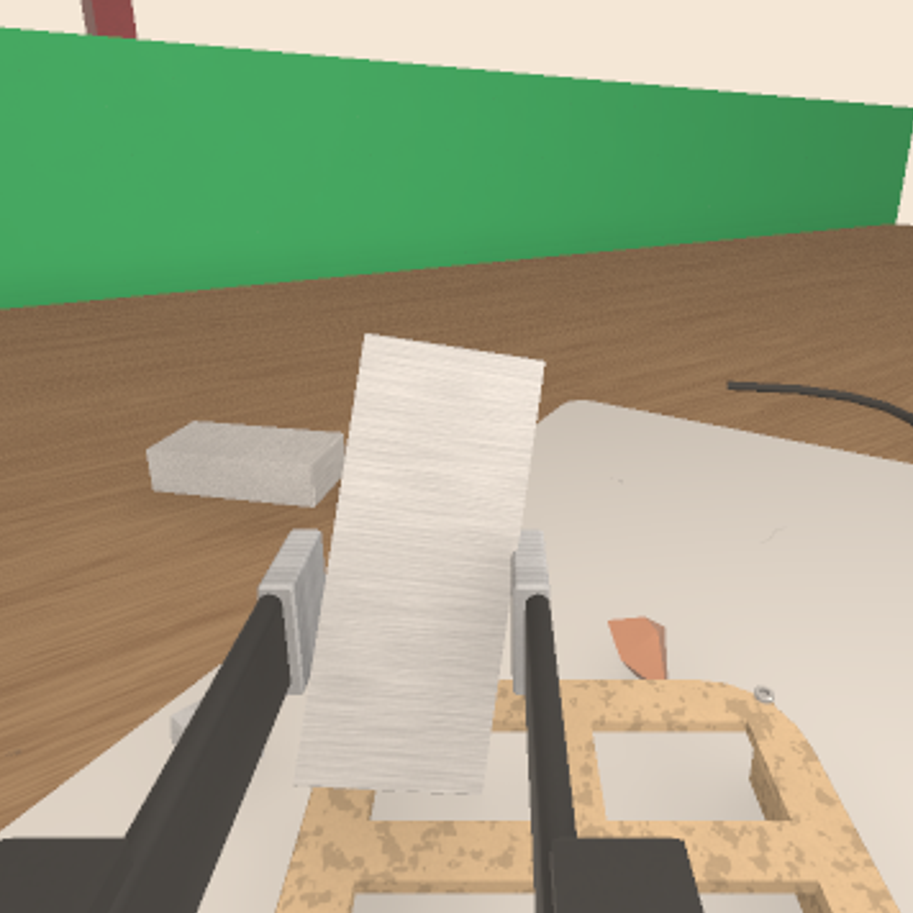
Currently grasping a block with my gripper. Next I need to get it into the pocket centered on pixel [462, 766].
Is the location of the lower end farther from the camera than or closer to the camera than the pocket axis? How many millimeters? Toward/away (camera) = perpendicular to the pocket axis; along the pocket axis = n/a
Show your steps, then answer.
Lower end at [390, 756], pocket at [462, 766]
Gap along the axis ≈ 7.3 mm
Pushed straight in, it lands at [392, 782]
Its miss has a component of 6.2 px closer to the camera
Scale that way ≈ 4.32 px/mm
Offset = 6.2 / 4.32 = 1.4 mm
Final answer: Closer, 1.4 mm
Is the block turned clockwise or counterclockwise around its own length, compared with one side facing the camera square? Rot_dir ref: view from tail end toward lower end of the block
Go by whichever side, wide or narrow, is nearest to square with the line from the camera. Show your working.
Across its lower end, its midline runs from [302, 751] to [475, 761]
Square to the camera, that would run from [303, 747] to [475, 765]
So it's rolled about 4° counterclockwise
Final answer: Counterclockwise
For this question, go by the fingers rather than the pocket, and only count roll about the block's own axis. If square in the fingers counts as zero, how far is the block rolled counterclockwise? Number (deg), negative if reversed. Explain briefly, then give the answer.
Across its lower end, its midline runs from [302, 751] to [475, 761]
Square in the fingers, that would run from [305, 743] to [475, 769]
So it's rolled about 9° counterclockwise
Final answer: 9
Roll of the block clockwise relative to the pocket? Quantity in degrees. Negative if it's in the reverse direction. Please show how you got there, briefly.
Across its lower end, its midline runs from [302, 751] to [475, 761]
Matched to the pocket, that would run from [304, 744] to [475, 768]
So it's rolled about 7° counterclockwise
Final answer: -7
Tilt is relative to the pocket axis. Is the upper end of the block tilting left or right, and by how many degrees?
Right, 11 degrees
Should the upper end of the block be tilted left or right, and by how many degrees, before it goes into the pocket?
Left, 11 degrees
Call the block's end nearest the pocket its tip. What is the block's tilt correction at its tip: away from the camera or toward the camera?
The tip needs 18° away from the camera.
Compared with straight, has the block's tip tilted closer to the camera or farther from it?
Closer to the camera.
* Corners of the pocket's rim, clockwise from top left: [386, 721], [543, 721], [551, 820], [366, 820]
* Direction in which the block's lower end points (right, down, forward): [-0.15, 0.99, -0.05]
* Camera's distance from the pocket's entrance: 16.4 cm
